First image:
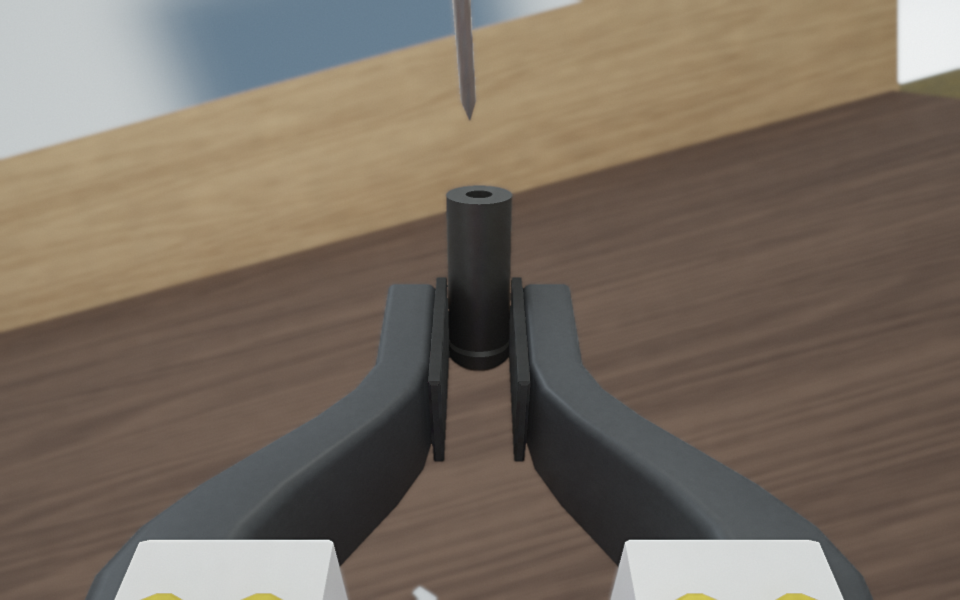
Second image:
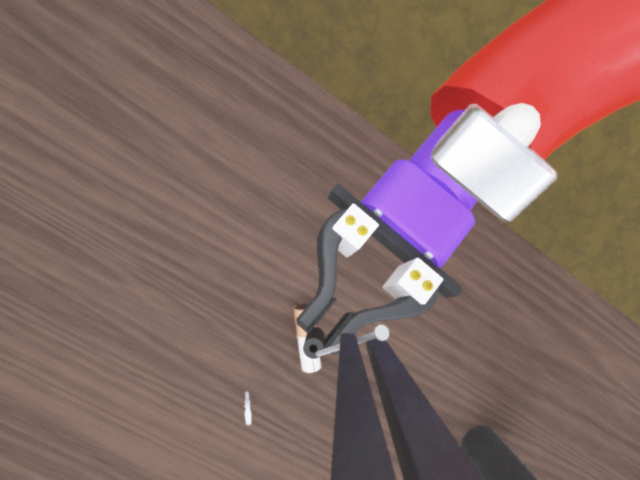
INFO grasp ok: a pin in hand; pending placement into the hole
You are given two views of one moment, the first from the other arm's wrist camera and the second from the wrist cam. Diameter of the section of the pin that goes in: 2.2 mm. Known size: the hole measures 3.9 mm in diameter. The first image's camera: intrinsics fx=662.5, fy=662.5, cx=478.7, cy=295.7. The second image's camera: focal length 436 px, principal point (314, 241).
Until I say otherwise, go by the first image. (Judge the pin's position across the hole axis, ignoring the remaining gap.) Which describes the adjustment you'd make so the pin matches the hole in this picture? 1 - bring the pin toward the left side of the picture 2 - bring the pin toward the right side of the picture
2

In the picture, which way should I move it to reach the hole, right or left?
right

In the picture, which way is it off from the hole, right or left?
left

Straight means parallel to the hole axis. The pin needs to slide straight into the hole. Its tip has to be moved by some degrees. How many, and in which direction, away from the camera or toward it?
28 degrees, toward the camera.

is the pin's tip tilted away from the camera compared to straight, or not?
yes

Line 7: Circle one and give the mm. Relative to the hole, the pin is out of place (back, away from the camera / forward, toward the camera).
Forward, toward the camera, 1.0 mm

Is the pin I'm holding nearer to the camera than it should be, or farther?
It's nearer than it should be.

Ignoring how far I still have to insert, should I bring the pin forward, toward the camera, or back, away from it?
I should bring it back.

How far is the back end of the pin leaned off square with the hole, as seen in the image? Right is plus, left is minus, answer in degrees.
-3°

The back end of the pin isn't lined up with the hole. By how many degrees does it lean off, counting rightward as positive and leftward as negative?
-3°
